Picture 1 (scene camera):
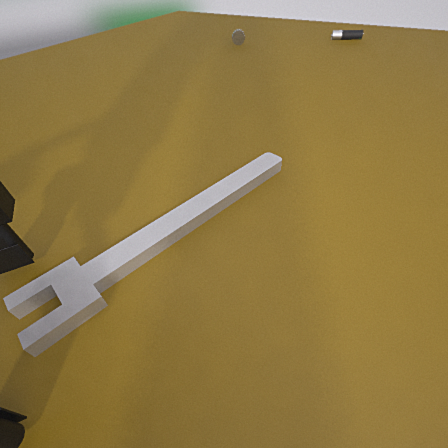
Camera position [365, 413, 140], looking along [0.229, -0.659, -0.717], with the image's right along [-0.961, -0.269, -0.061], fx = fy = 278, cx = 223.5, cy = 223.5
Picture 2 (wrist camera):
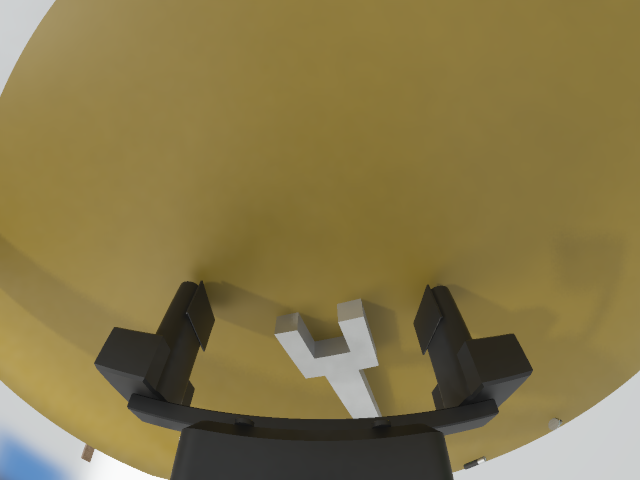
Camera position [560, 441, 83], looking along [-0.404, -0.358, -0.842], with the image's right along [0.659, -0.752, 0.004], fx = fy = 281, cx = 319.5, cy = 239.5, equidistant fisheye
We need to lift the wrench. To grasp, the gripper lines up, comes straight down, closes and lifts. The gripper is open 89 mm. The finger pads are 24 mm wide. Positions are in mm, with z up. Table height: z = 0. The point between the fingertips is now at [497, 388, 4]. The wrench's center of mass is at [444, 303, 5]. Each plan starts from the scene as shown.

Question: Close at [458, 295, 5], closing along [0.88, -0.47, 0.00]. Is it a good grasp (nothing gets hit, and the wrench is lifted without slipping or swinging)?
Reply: Yes

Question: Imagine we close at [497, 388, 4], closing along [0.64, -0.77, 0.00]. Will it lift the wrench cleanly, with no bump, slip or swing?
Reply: No.

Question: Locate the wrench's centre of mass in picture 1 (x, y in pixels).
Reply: [166, 230]

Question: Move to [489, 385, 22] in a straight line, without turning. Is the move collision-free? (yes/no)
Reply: yes

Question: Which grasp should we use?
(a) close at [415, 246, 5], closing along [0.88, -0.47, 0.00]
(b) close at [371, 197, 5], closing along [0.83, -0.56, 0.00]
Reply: (a)

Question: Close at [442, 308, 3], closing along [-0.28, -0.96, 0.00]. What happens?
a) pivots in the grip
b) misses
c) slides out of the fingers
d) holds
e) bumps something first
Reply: e

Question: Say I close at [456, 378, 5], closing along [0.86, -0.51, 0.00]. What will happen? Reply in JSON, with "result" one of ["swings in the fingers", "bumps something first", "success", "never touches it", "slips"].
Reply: {"result": "bumps something first"}
